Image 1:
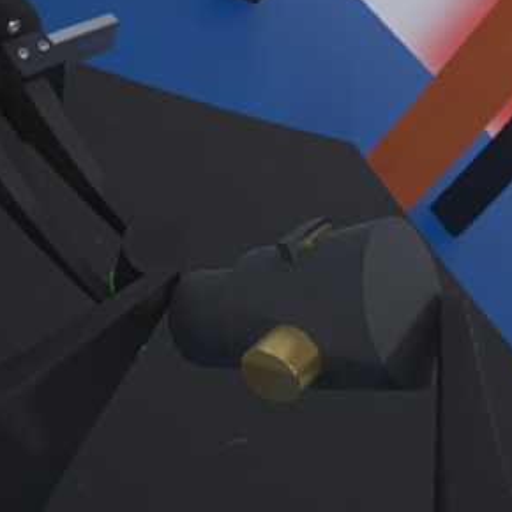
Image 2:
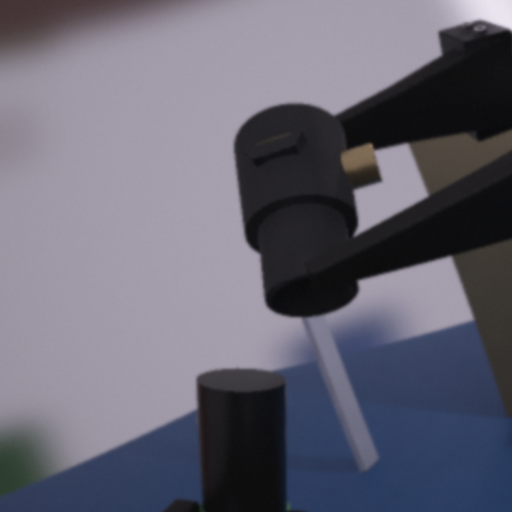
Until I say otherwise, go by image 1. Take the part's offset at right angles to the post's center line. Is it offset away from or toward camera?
Toward
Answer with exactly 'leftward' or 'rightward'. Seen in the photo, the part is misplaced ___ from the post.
rightward
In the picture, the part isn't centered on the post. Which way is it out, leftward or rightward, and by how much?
Rightward, 16.4 mm
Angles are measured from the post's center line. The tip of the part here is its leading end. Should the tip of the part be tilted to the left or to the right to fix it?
The tip should be tilted to the right.
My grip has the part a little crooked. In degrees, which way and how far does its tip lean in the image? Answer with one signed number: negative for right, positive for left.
34°
